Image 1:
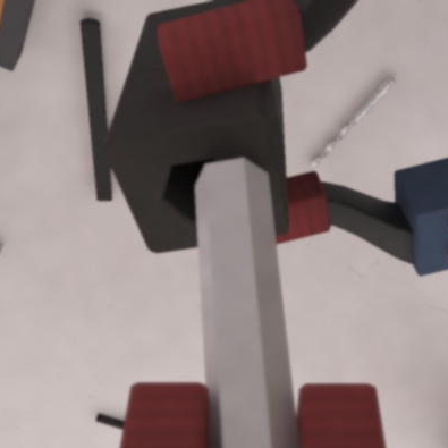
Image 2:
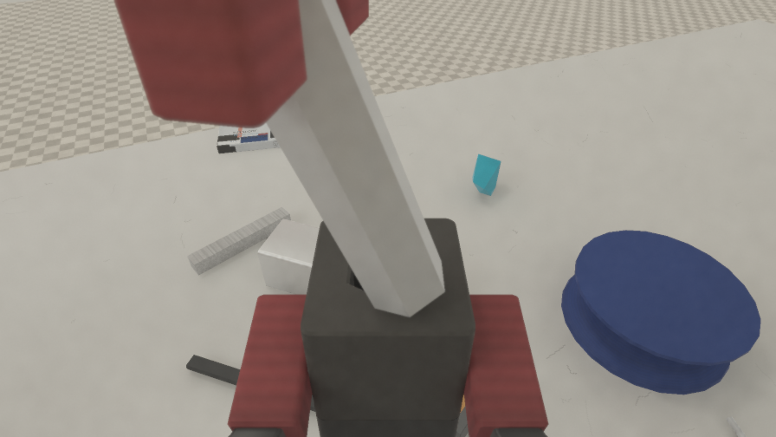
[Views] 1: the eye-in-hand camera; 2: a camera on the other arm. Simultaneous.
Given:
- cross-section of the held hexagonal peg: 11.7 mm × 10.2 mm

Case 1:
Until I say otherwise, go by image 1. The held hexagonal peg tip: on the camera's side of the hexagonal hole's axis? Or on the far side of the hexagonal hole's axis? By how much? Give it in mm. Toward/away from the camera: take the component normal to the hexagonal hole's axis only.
4.6 mm to the camera's side
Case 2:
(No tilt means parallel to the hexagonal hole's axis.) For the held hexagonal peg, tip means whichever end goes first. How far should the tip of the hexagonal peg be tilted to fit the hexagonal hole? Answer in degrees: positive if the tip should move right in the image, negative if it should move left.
+7.4°
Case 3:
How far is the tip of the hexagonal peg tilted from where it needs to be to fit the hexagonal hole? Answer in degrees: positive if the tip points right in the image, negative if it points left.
-7.4°
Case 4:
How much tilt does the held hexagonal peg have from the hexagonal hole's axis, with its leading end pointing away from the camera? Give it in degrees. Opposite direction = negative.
-18.8
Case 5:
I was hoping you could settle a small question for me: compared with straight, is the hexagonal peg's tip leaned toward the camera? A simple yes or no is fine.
Yes
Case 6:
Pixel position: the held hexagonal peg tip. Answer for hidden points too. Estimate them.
x=231, y=179
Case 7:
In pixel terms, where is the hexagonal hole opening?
x=201, y=192
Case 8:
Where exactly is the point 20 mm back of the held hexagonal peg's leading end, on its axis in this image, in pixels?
x=241, y=296
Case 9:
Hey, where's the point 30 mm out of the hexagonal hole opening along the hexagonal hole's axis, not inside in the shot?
x=185, y=335
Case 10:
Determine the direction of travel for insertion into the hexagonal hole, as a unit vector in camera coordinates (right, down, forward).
[0.00, -0.72, 0.69]
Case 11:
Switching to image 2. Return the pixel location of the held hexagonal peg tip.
x=408, y=284
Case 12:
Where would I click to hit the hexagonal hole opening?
x=387, y=266
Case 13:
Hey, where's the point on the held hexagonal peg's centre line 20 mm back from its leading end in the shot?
x=354, y=173
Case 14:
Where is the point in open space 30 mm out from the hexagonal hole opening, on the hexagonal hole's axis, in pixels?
x=387, y=75
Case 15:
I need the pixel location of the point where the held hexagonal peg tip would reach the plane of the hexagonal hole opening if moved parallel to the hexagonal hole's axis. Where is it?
x=408, y=294
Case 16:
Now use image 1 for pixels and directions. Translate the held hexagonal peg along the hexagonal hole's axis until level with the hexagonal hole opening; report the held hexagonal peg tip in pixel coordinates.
x=231, y=172
